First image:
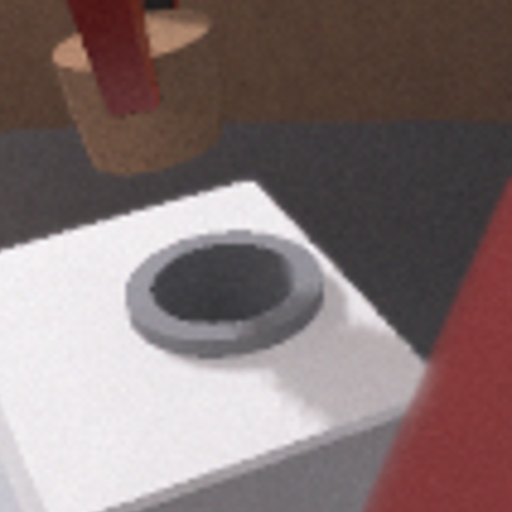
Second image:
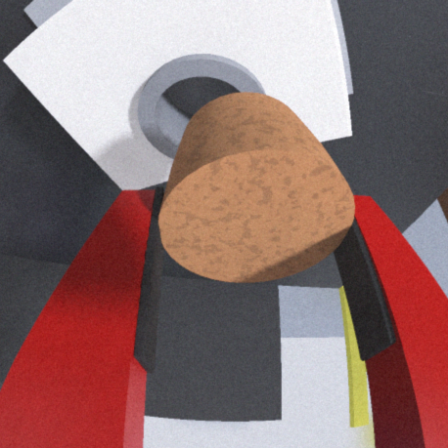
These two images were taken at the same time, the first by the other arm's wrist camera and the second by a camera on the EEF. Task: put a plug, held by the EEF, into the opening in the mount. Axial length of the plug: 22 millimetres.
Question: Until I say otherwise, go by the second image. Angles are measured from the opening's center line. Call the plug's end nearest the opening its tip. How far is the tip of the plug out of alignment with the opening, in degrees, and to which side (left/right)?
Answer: 3.3 degrees, left
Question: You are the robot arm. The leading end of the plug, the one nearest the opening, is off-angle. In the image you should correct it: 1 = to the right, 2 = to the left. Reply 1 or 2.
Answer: 1
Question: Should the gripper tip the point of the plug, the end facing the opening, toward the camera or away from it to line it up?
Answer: Toward the camera
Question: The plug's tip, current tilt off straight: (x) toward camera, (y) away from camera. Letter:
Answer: y
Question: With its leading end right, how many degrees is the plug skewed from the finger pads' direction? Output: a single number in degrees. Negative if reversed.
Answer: 0.0
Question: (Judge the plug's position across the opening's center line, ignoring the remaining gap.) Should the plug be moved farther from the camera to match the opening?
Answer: Yes
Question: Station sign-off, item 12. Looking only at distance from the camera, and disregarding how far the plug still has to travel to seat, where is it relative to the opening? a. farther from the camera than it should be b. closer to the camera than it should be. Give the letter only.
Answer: b
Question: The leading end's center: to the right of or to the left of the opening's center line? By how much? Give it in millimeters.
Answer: 10 mm right
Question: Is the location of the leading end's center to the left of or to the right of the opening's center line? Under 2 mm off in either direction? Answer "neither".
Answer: right
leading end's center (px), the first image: (156, 143)
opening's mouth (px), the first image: (223, 281)
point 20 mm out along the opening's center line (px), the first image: (213, 193)
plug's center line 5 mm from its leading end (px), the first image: (150, 120)
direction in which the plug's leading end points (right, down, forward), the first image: [0.10, 0.81, 0.57]
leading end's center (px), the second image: (244, 149)
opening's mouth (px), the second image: (202, 119)
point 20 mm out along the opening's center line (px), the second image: (198, 165)
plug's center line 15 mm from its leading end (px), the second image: (253, 200)
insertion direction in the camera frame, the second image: [0.05, -0.84, 0.54]
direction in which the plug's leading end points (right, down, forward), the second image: [0.00, -0.78, 0.63]
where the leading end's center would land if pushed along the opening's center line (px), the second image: (239, 88)
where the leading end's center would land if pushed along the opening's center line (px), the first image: (171, 258)
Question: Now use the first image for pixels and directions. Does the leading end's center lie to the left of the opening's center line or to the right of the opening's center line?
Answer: left
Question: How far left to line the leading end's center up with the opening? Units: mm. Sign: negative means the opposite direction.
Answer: -10
